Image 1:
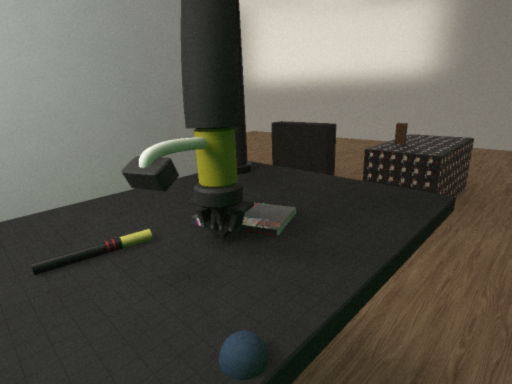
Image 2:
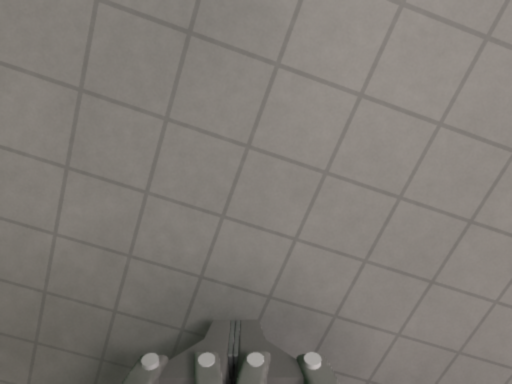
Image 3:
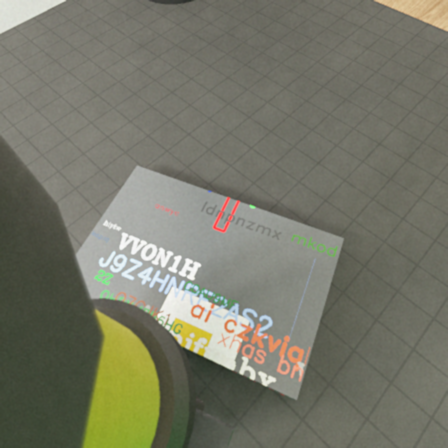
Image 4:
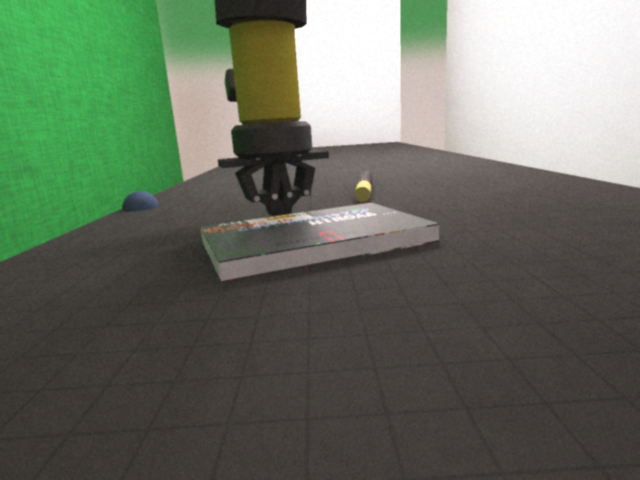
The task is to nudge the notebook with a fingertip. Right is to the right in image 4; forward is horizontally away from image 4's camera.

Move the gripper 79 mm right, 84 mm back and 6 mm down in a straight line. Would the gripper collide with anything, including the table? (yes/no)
yes
